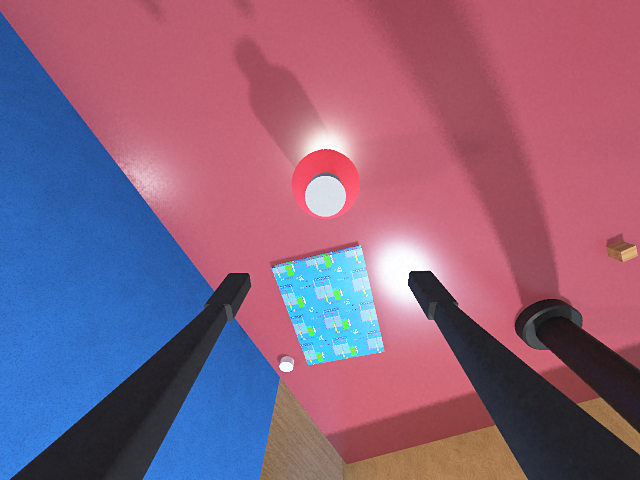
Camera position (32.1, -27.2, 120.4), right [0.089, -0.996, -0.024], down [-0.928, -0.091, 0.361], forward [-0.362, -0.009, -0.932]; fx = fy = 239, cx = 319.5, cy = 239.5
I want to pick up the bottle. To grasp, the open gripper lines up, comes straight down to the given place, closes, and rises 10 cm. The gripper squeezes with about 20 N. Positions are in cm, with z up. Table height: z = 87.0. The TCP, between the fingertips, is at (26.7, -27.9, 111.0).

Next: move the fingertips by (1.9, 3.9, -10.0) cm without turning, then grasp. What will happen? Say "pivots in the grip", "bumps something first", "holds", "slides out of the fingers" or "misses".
bumps something first
